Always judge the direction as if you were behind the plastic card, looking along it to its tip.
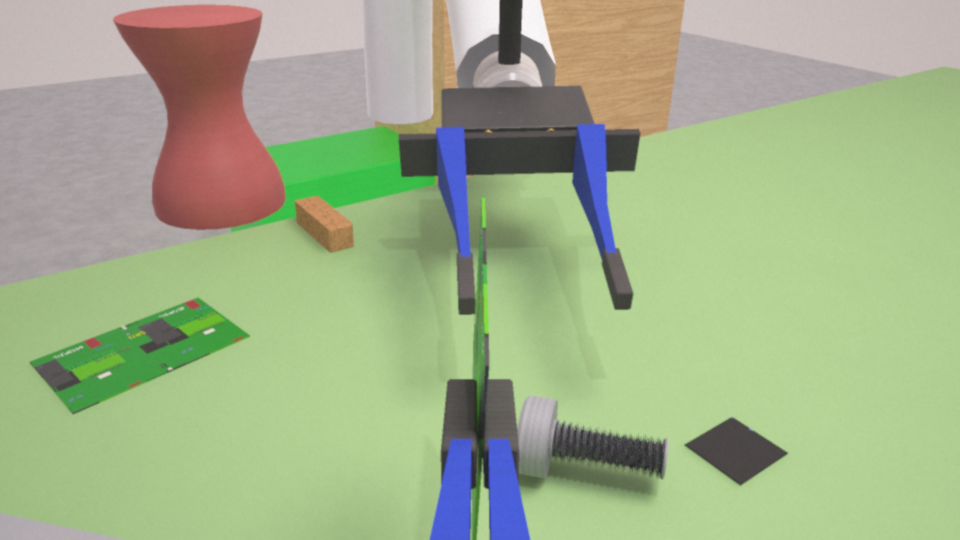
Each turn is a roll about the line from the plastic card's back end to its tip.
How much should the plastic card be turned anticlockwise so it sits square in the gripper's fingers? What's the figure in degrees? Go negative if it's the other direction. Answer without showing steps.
3
